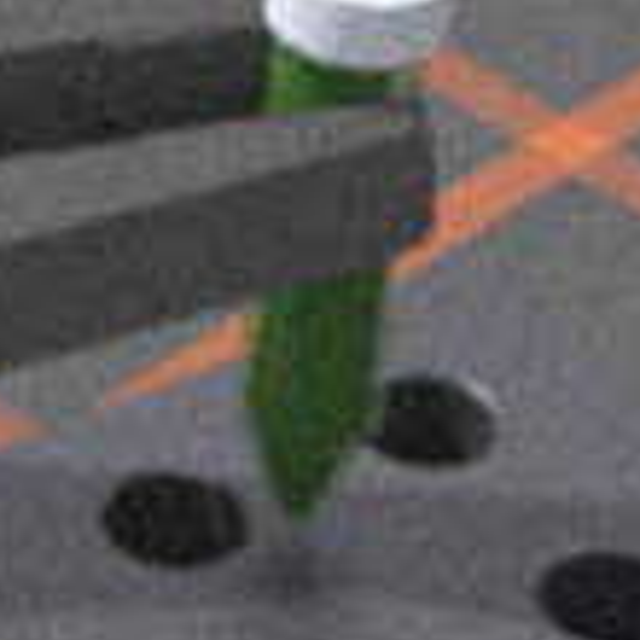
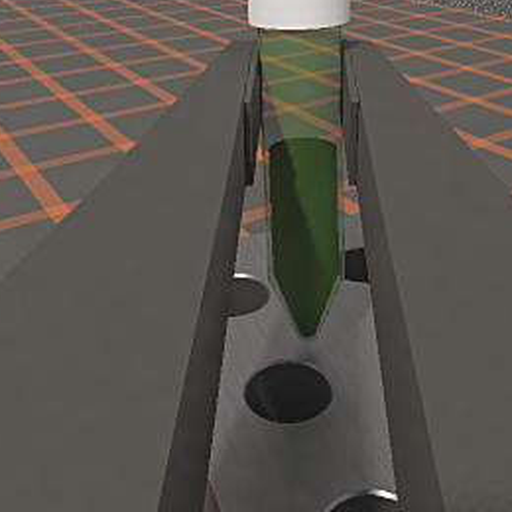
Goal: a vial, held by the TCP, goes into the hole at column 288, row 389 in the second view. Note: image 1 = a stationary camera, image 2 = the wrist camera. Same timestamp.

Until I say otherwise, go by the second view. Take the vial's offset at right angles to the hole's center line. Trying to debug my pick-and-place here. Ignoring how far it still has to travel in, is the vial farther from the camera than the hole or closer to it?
Farther

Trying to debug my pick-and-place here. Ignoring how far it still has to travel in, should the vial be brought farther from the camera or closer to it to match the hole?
Closer

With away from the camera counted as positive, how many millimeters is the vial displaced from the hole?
11 mm

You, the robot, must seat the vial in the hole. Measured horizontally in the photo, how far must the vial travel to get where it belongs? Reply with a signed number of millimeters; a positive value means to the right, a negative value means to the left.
-4 mm

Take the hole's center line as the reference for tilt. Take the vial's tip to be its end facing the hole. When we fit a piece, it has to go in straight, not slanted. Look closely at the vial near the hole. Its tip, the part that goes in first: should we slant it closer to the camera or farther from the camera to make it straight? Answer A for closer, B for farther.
B
